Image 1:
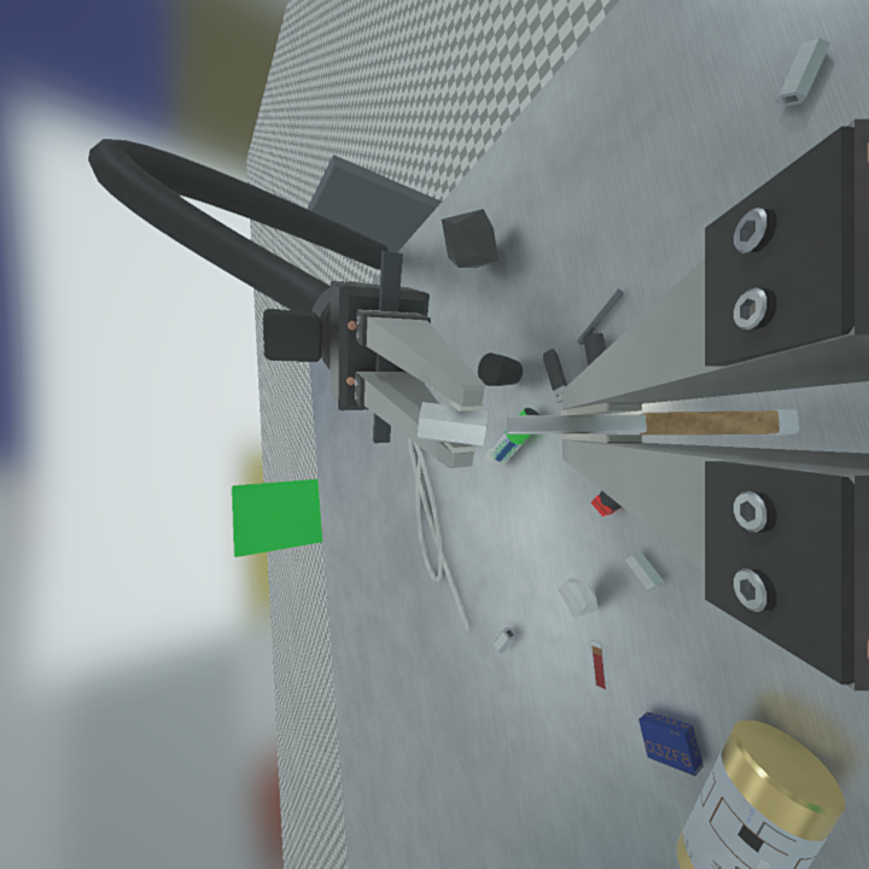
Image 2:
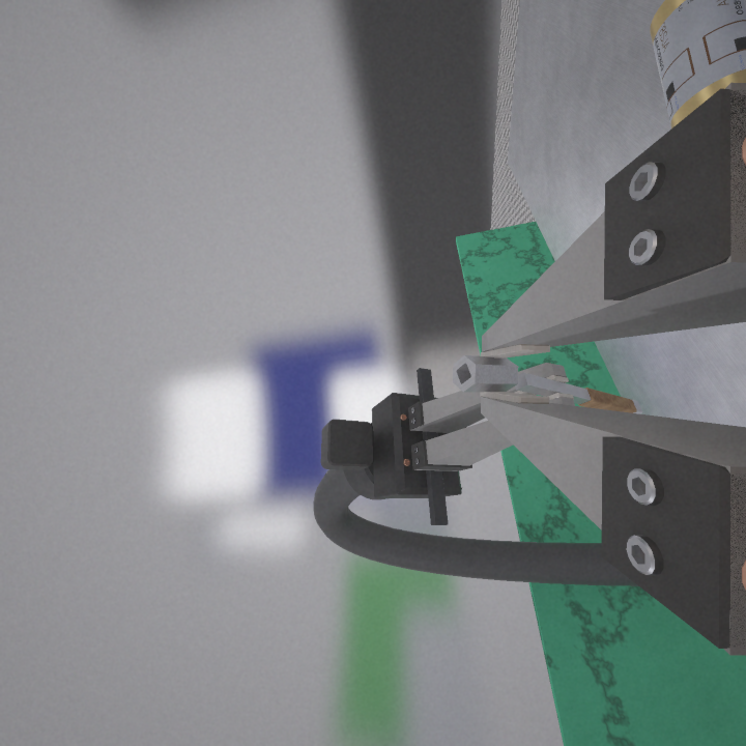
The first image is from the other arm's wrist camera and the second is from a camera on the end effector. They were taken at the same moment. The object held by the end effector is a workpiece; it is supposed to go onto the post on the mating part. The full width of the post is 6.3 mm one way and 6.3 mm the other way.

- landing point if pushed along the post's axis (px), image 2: [518, 378]
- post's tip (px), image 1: [507, 425]
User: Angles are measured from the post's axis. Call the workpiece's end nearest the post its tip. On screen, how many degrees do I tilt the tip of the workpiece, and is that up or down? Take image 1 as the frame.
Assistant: 8.1°, up
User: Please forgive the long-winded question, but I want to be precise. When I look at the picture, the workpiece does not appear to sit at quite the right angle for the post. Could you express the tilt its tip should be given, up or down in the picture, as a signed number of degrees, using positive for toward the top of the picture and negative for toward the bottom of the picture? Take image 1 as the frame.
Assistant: +8.1°
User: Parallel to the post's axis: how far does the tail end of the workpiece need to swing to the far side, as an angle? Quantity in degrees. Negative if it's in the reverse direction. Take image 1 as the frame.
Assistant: +3.3
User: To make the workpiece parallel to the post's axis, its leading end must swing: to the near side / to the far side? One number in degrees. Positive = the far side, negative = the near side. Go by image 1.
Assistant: -3.3
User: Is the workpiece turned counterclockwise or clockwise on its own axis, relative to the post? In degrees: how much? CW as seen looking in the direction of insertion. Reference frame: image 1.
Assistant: 3.5 degrees counterclockwise
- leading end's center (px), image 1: [485, 429]
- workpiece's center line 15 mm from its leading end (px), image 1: [445, 424]
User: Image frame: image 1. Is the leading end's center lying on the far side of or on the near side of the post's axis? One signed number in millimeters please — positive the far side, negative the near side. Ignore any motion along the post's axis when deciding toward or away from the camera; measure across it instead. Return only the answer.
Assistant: 0
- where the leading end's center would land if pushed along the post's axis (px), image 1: [507, 429]
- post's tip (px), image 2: [519, 381]
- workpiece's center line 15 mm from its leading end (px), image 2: [480, 374]
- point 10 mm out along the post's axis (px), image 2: [504, 377]
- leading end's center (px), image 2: [506, 375]
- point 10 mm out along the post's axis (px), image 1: [480, 425]
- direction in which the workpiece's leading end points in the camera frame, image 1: [0.99, 0.13, -0.05]
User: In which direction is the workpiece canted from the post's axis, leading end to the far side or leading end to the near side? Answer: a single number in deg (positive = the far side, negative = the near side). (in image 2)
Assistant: +1.6
